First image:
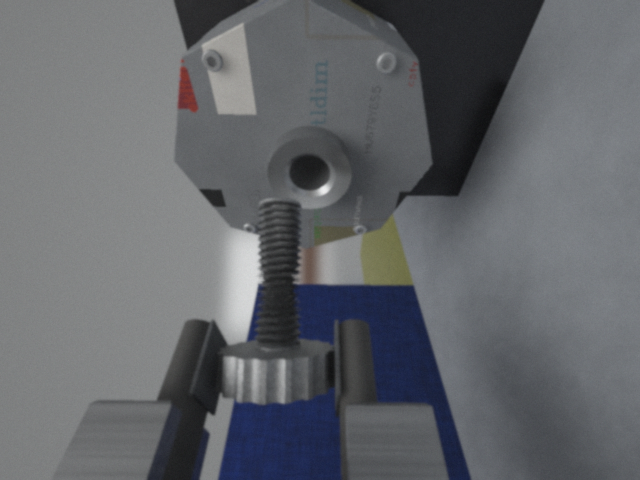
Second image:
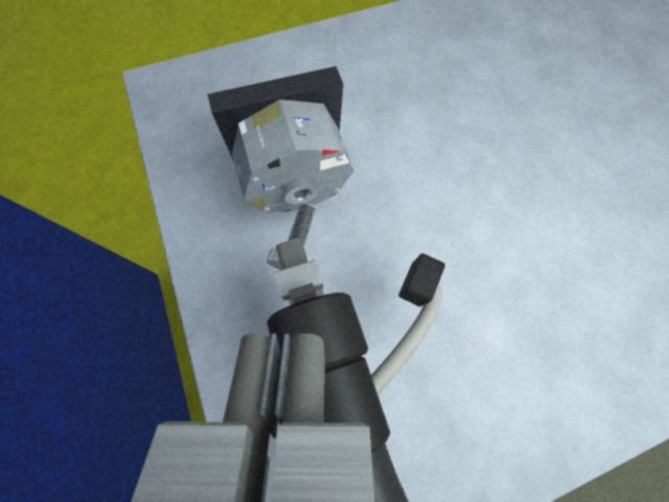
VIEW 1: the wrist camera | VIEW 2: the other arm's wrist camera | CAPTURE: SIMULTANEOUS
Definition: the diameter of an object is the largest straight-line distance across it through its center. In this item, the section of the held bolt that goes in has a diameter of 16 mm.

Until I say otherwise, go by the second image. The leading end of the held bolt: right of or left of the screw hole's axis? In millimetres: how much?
2.0 mm right

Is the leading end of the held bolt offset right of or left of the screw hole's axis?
Right

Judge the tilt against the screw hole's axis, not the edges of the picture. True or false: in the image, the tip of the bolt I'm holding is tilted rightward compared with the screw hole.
True

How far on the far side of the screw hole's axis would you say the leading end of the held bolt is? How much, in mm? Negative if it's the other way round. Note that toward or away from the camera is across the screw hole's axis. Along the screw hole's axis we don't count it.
-9.9

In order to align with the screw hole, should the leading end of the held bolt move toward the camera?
No
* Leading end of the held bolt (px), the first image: [280, 203]
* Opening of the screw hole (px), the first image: [309, 176]
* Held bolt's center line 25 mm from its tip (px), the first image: [279, 272]
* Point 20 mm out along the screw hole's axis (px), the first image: [307, 208]
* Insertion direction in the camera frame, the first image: [0.01, -0.72, 0.69]
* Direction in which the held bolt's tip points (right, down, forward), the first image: [-0.01, -0.98, 0.18]
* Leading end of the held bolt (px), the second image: [308, 207]
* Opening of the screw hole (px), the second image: [302, 195]
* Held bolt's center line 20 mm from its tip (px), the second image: [301, 226]
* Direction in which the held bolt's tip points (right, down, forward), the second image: [0.28, -0.91, 0.30]
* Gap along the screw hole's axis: 18.9 mm
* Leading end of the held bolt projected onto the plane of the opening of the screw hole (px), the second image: [302, 189]
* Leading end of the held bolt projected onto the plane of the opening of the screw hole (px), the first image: [285, 174]

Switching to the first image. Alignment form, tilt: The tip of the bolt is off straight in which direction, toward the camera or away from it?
The tip is off straight by 33° toward the camera.

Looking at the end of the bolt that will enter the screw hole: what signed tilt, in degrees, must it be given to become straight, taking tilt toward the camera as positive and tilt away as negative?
-33°

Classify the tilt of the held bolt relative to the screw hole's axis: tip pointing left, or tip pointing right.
Left

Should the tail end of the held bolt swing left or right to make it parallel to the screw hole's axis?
Left
